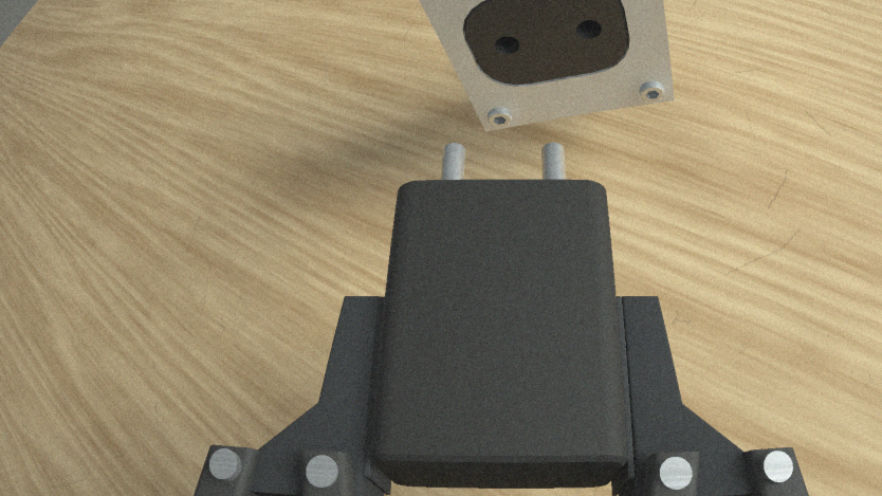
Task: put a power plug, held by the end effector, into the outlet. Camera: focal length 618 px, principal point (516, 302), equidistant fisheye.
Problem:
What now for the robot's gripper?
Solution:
Tilt the power plug's back end 3.3 degrees away from the viewer, pivoting on its tip. Twist it 15.3 degrees anticlockwise, as seen from its back end. Move the power plug 10.0 mm to the right and 0.7 mm away from the viewer. Then push it straight in.
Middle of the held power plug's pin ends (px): (503, 147)
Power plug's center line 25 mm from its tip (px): (501, 257)
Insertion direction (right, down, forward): [-0.01, -0.91, 0.41]
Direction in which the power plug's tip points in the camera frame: [0.00, -0.89, 0.46]
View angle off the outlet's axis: 41.5 degrees
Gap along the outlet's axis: 32.7 mm
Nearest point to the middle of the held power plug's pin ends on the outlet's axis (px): (555, 148)
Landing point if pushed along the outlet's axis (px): (503, 36)
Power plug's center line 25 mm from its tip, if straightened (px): (503, 261)
